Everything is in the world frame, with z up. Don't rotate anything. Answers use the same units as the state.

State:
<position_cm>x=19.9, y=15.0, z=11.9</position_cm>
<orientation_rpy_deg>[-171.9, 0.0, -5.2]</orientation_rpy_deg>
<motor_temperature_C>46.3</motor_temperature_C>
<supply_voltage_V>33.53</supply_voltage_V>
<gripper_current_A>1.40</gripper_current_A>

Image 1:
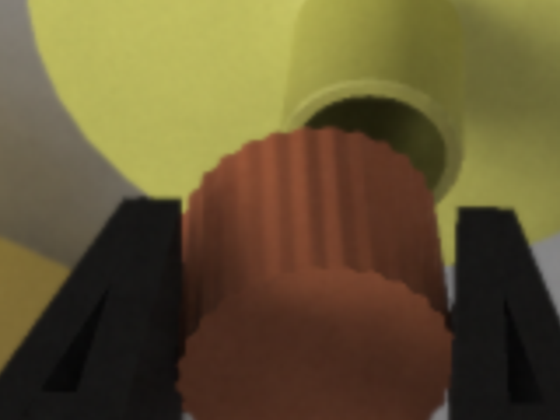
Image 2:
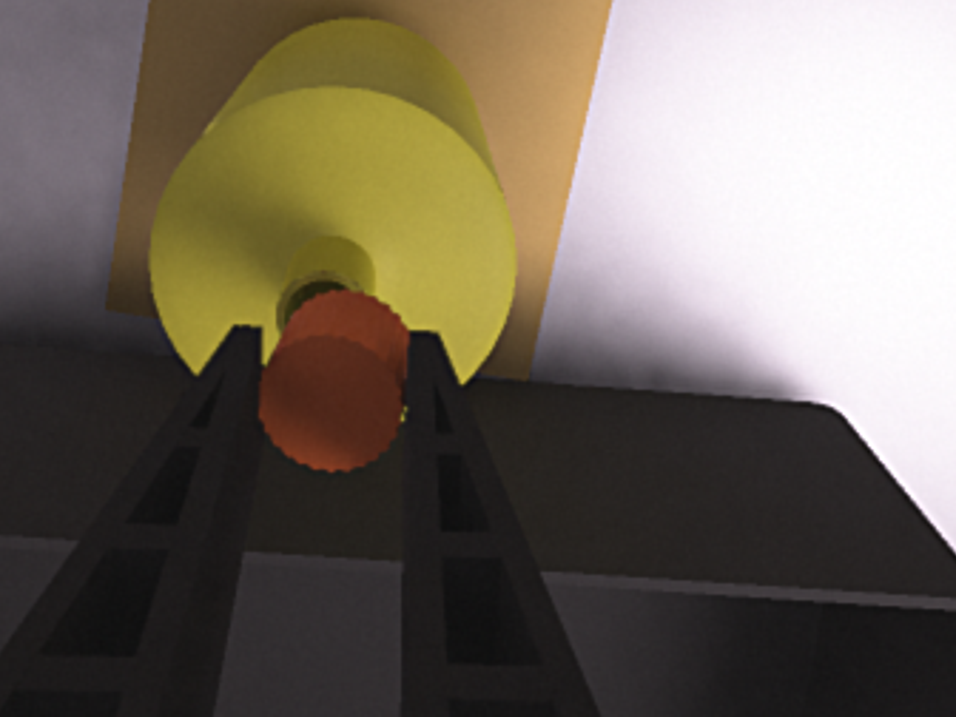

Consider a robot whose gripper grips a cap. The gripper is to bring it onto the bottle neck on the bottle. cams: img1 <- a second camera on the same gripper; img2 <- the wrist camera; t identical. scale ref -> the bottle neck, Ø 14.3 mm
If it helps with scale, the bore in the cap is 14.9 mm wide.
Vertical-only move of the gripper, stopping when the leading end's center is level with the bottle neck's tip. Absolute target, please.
x=19.9, y=15.0, z=11.0
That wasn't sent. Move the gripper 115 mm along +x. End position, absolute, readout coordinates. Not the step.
x=31.4, y=15.0, z=11.9
